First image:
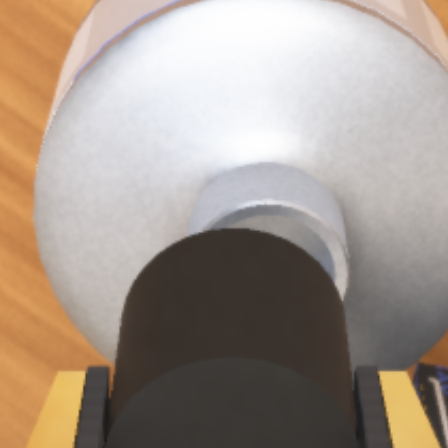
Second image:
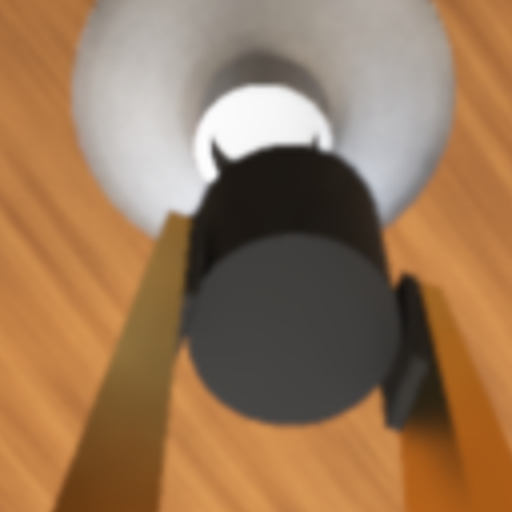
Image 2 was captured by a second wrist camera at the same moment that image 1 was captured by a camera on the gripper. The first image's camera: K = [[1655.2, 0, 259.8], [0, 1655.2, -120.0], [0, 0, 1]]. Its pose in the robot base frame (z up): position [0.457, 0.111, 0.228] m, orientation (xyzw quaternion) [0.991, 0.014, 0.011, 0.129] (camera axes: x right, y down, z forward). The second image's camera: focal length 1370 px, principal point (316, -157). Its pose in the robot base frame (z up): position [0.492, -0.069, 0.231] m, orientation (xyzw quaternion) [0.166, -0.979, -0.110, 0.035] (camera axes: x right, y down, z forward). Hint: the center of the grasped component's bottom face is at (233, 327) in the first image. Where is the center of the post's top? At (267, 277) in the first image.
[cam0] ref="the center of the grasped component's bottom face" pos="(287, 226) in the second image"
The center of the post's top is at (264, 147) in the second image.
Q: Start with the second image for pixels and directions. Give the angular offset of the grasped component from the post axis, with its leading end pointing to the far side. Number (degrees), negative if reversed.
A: 1
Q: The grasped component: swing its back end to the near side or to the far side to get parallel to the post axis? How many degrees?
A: far side, 1 degree
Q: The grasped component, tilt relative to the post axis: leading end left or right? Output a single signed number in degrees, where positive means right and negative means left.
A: -1
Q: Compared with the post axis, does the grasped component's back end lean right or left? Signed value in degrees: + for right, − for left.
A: 1
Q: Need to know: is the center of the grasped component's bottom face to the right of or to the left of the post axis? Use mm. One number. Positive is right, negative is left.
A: 3.1
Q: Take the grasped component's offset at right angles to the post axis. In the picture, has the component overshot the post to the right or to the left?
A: It has overshot to the right.
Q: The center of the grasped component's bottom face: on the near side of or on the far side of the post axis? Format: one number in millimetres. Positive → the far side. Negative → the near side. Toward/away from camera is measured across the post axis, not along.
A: 3.7
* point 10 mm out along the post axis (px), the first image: (269, 320)
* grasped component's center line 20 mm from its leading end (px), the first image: (232, 438)
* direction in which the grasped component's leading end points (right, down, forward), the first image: [-0.01, -0.28, 0.96]
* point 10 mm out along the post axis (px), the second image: (263, 180)
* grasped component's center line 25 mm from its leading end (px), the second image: (293, 331)
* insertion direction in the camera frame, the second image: [-0.03, -0.23, 0.97]
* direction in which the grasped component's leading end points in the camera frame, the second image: [-0.05, -0.21, 0.98]
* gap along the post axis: 16.1 mm
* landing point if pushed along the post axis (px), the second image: (285, 171)
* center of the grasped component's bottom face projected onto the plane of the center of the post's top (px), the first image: (233, 257)
